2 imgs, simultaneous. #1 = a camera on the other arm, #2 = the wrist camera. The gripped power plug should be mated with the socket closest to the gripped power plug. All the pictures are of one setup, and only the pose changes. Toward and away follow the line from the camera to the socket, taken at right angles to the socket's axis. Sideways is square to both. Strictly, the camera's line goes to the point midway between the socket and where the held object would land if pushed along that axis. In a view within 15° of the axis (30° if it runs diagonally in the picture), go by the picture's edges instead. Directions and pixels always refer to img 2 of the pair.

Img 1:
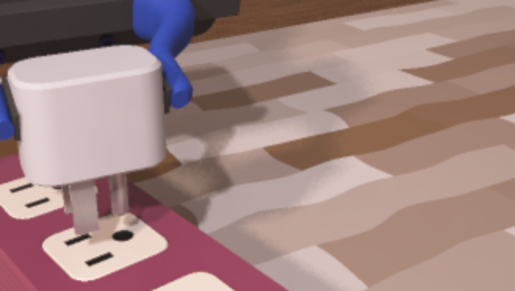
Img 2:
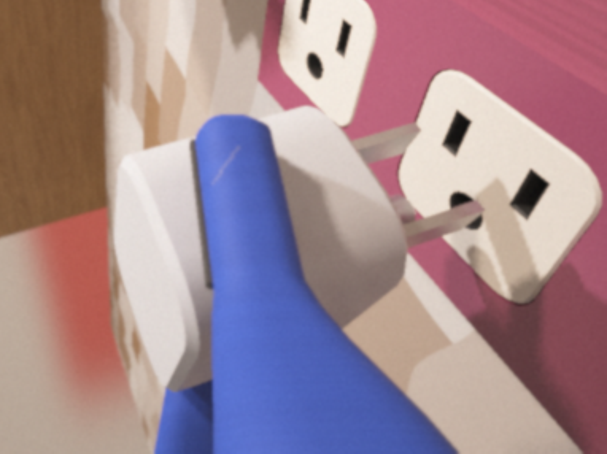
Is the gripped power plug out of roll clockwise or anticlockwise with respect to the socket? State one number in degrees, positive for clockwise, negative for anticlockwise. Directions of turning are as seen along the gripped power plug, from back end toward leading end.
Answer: 13.9
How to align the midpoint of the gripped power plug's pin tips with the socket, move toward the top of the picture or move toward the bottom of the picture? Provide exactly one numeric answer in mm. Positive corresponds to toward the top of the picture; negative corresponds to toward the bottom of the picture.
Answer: -1.7
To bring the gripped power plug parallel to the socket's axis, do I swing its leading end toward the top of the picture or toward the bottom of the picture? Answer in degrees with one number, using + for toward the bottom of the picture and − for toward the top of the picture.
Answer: 0.0
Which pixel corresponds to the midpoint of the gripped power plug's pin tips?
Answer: (423,191)
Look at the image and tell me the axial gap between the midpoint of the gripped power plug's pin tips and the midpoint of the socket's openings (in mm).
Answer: 9.2

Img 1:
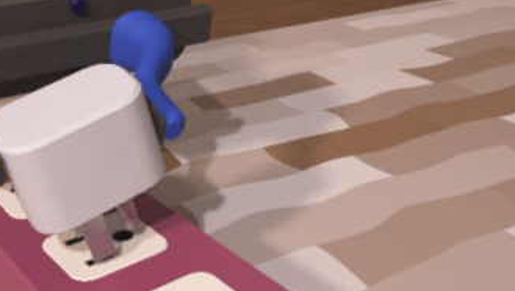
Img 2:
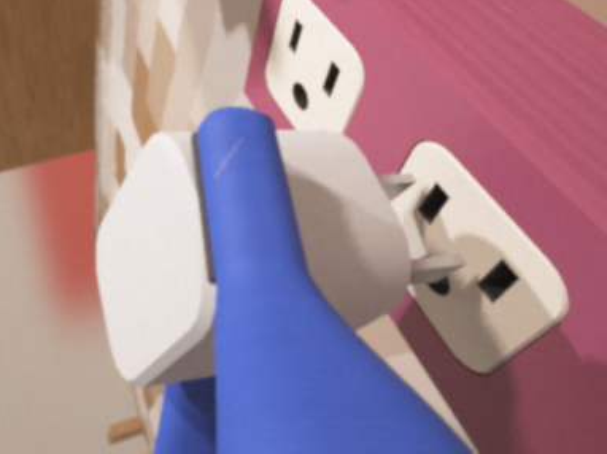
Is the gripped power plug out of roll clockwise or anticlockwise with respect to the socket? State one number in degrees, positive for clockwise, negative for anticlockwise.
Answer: 7.0
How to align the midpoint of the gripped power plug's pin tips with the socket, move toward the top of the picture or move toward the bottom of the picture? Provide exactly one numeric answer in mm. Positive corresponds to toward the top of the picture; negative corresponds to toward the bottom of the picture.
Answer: -4.1
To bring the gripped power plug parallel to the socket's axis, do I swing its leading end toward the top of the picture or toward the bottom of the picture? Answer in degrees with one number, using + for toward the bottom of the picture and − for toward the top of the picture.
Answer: -8.2
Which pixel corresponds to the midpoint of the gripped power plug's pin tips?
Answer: (403,241)
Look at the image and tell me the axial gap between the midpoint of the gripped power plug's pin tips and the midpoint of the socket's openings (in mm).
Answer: 4.4

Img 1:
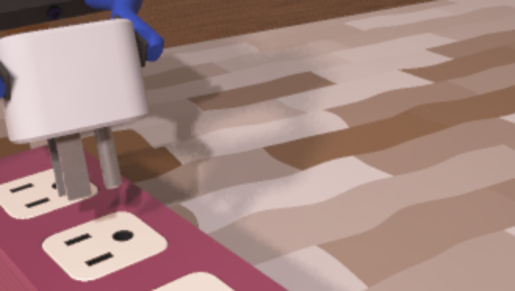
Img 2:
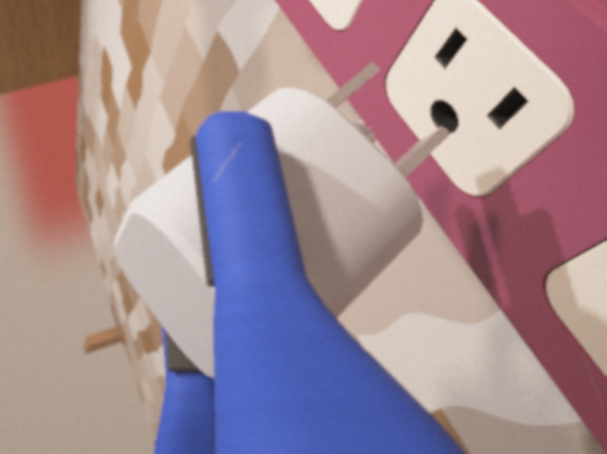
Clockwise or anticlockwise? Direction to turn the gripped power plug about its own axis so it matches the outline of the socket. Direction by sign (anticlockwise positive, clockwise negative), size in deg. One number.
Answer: 11.3
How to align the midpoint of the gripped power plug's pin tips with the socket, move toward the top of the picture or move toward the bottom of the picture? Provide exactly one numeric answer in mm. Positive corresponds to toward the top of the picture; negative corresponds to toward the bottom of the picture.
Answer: -0.1
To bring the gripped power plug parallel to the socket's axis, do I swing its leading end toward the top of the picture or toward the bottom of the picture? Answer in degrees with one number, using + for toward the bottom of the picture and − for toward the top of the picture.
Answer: 20.0
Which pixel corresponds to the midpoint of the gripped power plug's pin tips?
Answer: (382,118)
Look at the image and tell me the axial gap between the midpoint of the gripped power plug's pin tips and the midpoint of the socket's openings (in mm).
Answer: 16.3

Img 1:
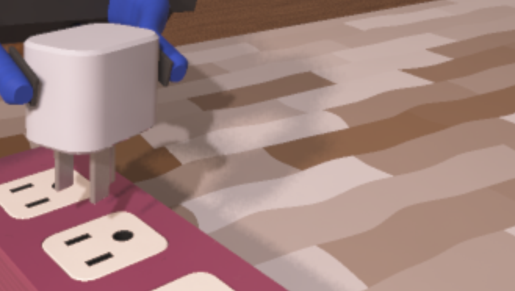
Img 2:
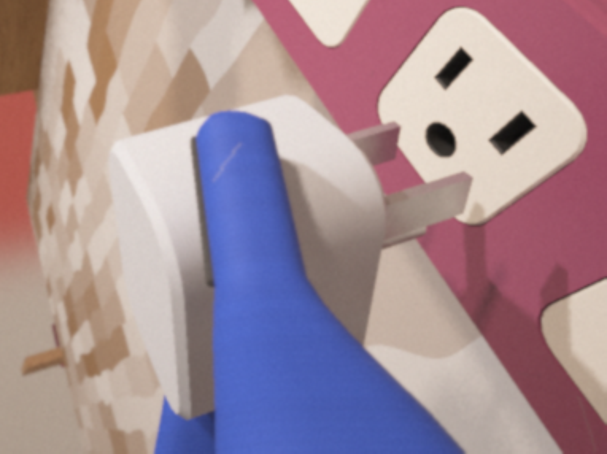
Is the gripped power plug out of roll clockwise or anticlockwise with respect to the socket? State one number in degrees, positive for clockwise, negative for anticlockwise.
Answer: -22.7
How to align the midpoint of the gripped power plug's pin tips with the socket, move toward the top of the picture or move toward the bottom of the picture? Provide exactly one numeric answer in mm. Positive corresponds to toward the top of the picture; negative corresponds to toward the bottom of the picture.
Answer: 8.9
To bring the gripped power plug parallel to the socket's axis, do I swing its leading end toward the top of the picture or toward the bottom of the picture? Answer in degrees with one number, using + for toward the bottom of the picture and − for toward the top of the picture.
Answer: 2.5
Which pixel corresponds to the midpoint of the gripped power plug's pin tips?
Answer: (423,191)
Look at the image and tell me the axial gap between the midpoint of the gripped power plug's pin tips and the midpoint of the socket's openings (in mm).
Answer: 12.9
